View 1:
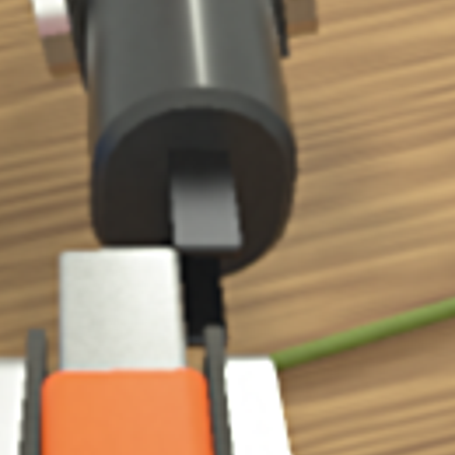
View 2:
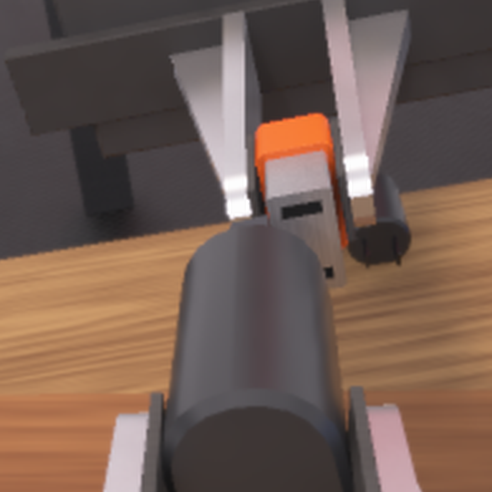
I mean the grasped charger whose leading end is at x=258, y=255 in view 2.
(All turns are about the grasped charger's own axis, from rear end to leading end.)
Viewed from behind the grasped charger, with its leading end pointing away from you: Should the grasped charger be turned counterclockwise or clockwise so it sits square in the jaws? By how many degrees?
Clockwise, 12 deg
